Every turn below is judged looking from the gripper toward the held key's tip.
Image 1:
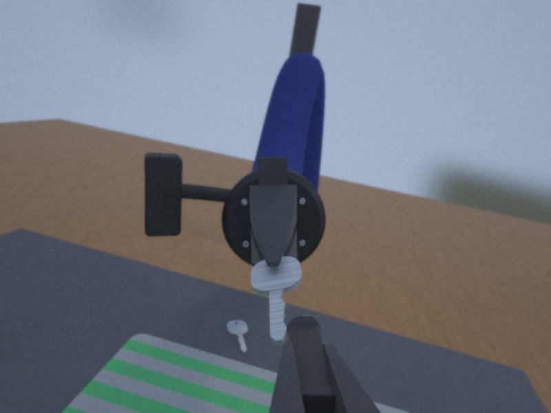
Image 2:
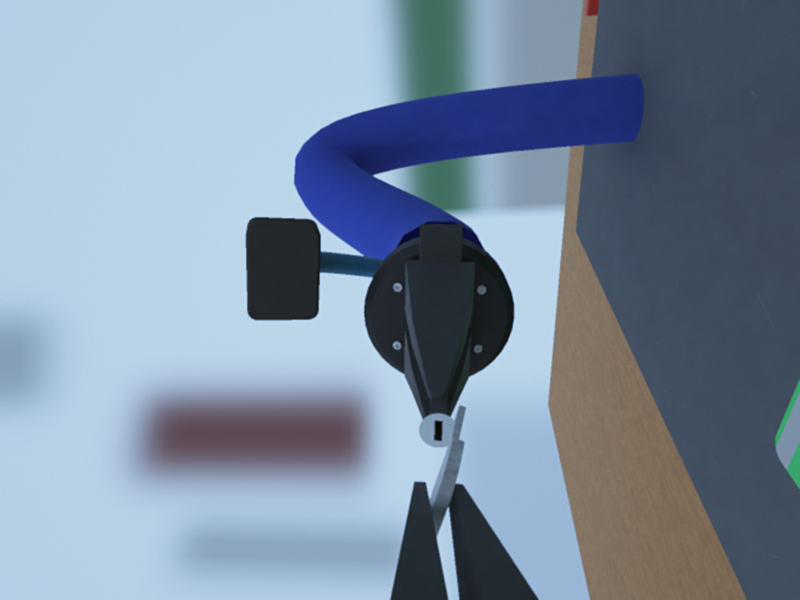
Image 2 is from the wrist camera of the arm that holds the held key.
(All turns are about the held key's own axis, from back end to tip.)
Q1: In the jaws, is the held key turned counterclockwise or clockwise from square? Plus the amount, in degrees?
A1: Clockwise, 10 degrees
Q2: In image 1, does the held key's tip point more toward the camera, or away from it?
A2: Toward
